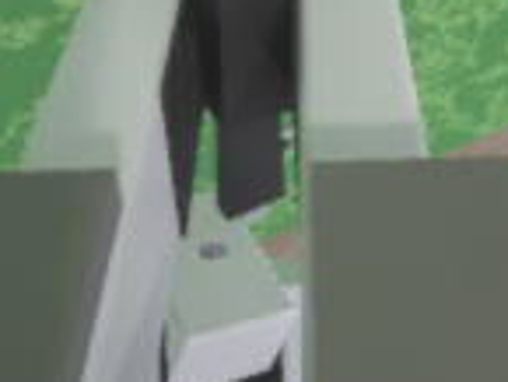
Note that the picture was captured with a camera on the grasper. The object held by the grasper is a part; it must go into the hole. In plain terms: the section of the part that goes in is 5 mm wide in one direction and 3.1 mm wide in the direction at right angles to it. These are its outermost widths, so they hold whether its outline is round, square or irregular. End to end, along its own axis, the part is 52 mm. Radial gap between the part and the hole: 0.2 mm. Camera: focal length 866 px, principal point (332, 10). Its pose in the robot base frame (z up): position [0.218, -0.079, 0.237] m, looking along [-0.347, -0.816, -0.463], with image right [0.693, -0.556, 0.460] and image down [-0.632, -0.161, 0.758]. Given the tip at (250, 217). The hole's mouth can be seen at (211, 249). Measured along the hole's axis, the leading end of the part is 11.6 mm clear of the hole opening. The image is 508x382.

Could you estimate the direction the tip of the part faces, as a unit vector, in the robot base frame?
[-0.74, -0.59, 0.31]

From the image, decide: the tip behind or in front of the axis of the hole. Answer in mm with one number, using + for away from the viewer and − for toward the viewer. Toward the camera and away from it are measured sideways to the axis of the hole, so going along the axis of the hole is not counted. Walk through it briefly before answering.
Tip at (250, 217), hole at (211, 249)
Gap along the axis ≈ 11.6 mm
Pushed straight in, it lands at (230, 265)
Its miss has a component of 7.1 px toward the viewer
Scale that way ≈ 4.46 px/mm
Offset = 7.1 / 4.46 = 1.6 mm
So: -1.6

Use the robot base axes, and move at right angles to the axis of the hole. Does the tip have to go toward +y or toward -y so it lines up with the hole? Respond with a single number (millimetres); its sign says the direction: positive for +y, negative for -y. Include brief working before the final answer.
Move to the right ≈ -3.9 mm, along [0.39, -0.58, 0.72]
Move away from the viewer ≈ 1.6 mm, along [0.10, -0.75, -0.66]
y: -3.9 × -0.58 + 1.6 × -0.75 = 1.1 mm
So: 1.1

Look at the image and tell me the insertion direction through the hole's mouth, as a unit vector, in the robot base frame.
[-0.92, -0.33, 0.23]

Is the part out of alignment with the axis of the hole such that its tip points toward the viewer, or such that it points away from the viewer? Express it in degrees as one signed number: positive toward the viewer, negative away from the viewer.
-10

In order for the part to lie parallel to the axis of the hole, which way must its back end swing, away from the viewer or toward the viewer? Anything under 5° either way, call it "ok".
away

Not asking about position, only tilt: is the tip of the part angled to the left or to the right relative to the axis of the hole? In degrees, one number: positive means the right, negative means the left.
16

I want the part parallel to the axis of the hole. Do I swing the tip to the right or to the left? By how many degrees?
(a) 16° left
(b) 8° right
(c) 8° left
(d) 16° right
a
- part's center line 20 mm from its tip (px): (249, 129)
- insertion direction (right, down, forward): [-0.35, 0.81, 0.48]
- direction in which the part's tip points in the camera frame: [-0.04, 0.80, 0.60]
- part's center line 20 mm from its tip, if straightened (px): (291, 126)
